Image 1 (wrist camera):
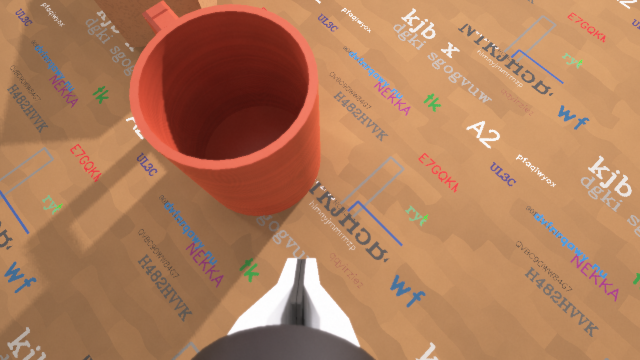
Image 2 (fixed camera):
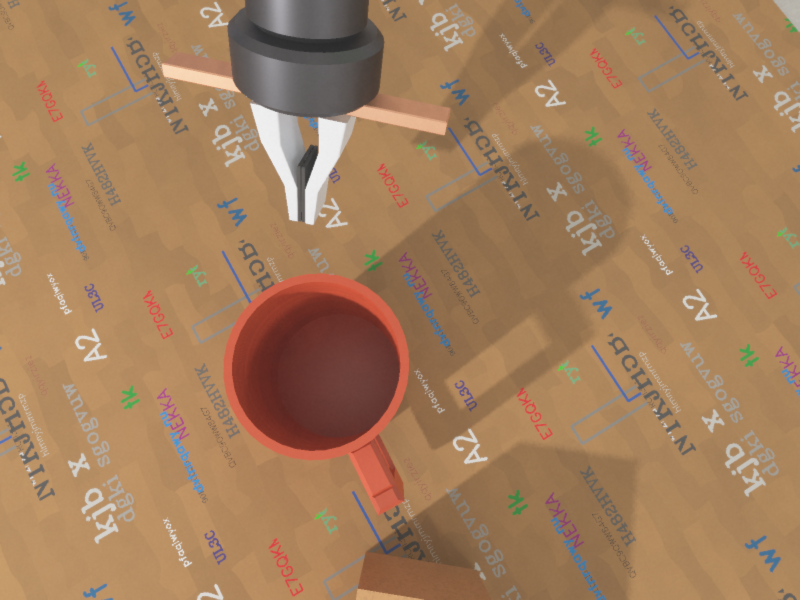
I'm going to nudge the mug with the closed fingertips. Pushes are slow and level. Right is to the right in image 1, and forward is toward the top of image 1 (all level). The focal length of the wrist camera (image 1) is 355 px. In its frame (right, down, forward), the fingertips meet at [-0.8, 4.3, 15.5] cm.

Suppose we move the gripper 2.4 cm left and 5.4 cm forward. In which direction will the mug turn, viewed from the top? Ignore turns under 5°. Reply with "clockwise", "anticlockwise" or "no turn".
no turn

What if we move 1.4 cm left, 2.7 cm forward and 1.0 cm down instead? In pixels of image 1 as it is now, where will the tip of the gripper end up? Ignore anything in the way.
[274, 221]

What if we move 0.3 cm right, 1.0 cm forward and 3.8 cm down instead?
[312, 262]

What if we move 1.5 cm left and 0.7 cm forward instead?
[269, 262]

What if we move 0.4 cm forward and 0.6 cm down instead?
[302, 270]
